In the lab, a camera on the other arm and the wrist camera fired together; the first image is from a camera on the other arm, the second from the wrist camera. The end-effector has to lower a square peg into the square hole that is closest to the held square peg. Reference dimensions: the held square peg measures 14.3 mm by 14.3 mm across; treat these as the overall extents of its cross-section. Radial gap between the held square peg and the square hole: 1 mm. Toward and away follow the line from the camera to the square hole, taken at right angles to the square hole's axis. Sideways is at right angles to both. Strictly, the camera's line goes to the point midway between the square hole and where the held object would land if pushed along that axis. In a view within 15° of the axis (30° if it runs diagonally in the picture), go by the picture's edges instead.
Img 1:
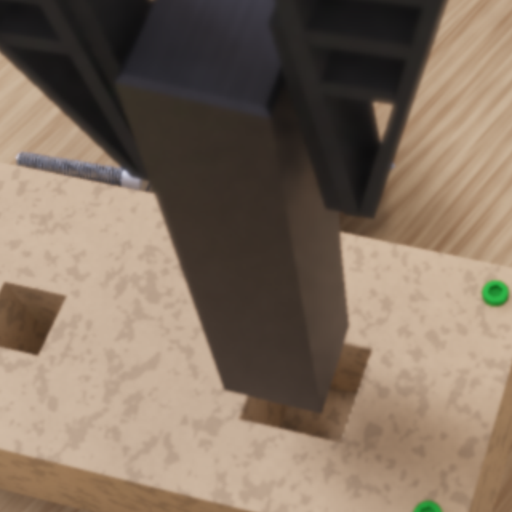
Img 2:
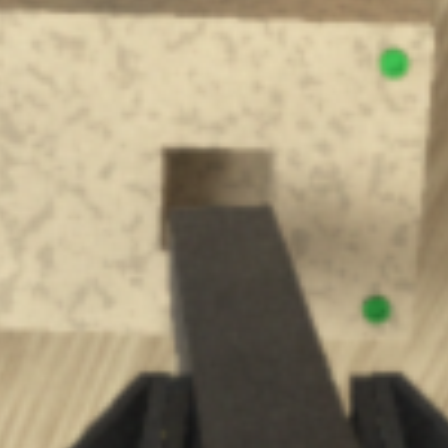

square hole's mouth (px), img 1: (306, 383)
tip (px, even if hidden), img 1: (288, 359)
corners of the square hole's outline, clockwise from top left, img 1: (274, 327), (372, 349), (339, 442), (239, 418)
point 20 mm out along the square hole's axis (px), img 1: (279, 321)
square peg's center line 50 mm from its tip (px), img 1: (244, 157)
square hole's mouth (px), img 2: (217, 201)
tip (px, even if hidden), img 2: (219, 253)
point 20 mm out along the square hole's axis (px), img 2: (213, 254)
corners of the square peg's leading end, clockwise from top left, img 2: (171, 211), (266, 207), (266, 294), (173, 298)
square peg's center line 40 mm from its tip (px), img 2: (252, 392)
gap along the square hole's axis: 13.6 mm
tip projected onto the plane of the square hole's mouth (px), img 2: (222, 218)
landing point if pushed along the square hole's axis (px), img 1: (305, 399)
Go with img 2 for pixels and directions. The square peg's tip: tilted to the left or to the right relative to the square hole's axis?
left
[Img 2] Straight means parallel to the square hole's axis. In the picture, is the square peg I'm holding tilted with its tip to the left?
Yes
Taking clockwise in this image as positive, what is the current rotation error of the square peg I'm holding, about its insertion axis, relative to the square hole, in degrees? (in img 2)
-2°
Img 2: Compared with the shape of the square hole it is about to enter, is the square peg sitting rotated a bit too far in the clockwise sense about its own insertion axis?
No
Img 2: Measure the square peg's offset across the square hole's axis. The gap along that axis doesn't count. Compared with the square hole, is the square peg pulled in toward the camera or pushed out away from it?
Pushed out
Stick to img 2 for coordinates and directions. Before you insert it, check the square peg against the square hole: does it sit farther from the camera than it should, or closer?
Farther
